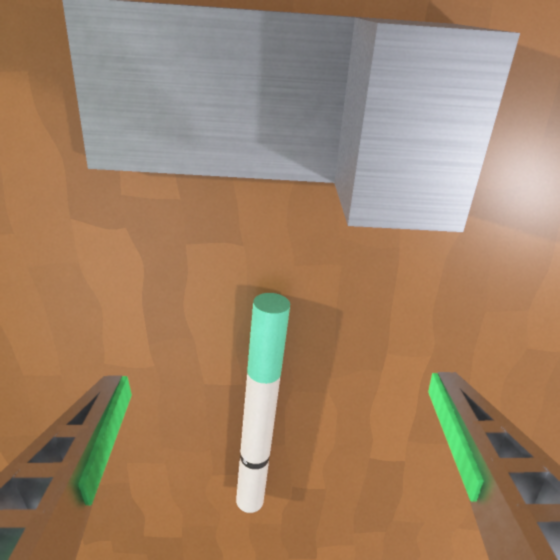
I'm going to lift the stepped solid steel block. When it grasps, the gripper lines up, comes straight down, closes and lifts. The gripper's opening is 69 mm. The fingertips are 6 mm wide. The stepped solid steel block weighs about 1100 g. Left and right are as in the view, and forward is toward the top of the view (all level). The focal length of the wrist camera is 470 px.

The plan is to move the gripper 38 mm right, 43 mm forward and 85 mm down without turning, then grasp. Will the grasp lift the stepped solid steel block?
Yes
